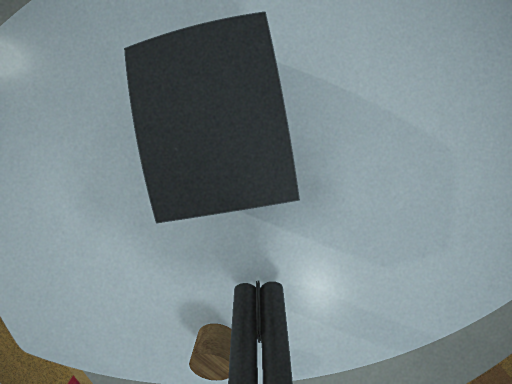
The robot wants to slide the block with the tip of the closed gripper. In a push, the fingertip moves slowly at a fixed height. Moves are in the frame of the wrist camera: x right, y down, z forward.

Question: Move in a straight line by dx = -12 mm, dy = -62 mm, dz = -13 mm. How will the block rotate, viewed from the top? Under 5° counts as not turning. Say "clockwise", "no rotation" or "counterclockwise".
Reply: no rotation
